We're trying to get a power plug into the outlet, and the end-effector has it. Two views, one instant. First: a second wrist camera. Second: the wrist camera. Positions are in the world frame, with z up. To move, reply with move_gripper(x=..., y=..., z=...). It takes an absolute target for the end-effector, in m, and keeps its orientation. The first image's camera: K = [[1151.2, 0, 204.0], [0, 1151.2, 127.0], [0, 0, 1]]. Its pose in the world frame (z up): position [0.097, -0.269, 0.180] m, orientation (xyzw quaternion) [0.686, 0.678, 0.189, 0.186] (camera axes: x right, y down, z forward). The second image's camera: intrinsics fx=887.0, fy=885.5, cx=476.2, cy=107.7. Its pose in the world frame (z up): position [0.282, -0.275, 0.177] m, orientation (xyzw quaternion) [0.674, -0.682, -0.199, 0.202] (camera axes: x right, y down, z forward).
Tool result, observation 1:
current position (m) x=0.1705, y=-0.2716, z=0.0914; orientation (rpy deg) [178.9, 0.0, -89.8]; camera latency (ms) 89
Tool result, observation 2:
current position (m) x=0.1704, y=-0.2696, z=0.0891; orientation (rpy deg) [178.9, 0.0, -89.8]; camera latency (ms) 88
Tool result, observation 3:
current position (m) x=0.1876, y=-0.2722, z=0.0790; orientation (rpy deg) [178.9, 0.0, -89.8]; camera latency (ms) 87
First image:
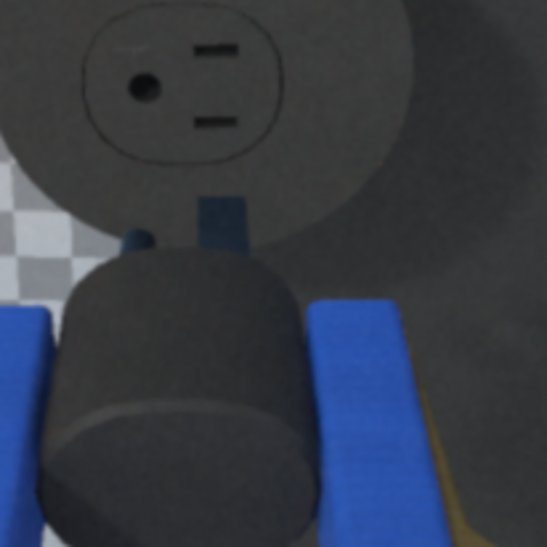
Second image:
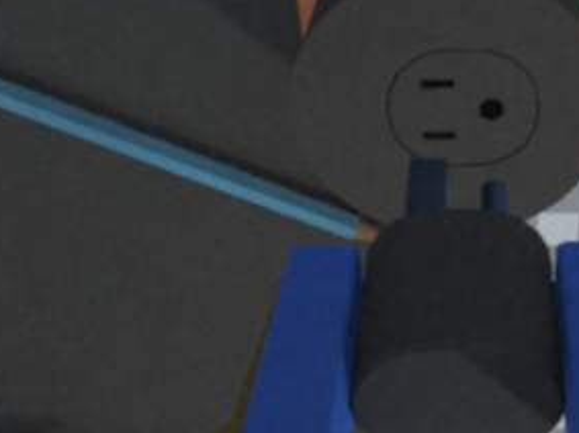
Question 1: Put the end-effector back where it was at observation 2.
move_gripper(x=0.1704, y=-0.2696, z=0.0891)
